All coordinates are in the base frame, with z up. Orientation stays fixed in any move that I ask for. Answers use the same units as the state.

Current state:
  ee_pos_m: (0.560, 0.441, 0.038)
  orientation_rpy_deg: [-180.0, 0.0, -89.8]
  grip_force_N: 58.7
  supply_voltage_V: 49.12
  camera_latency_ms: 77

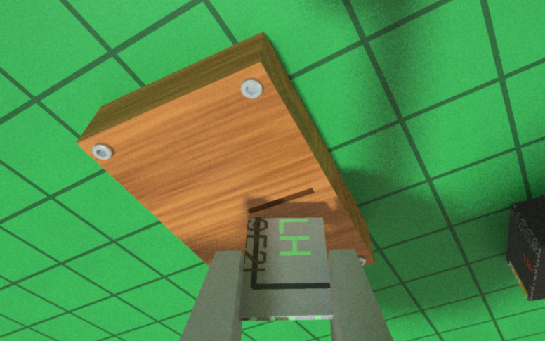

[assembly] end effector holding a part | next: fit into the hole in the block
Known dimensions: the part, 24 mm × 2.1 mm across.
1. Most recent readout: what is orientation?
[-180.0, 0.0, -89.8]
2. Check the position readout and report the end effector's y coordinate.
0.441
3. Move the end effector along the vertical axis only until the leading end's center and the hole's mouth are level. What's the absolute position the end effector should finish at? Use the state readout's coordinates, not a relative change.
(0.560, 0.441, 0.030)
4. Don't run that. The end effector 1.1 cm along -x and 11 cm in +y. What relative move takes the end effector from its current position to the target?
(-0.011, 0.110, 0.000)
